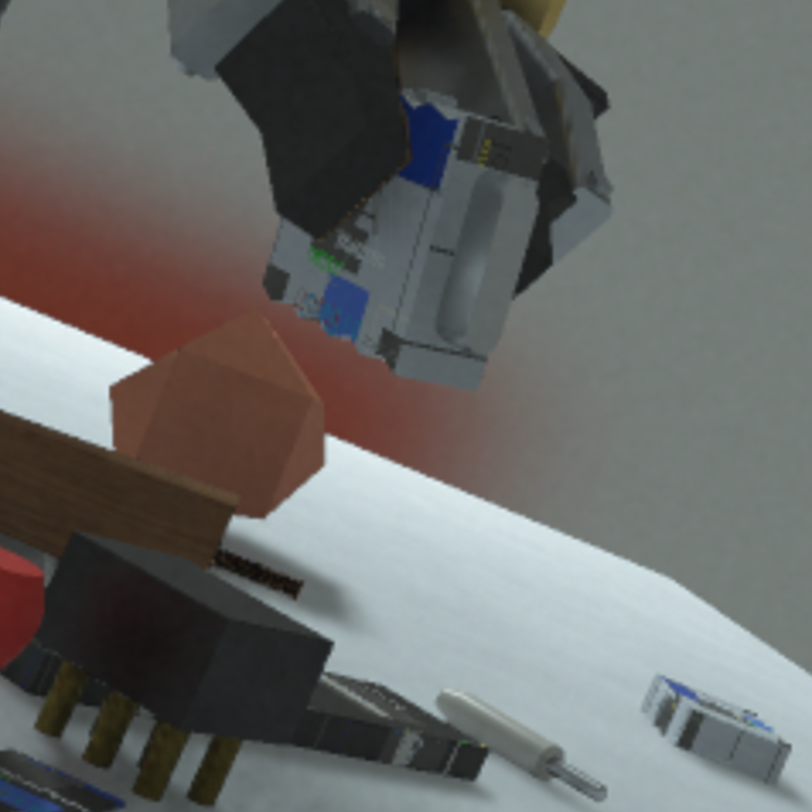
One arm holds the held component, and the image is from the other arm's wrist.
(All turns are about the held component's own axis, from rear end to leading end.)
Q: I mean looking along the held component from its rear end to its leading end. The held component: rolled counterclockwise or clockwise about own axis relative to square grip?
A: Clockwise
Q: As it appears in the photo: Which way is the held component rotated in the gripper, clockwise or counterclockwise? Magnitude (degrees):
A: Counterclockwise, 19°
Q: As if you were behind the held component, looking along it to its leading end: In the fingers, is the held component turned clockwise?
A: Yes
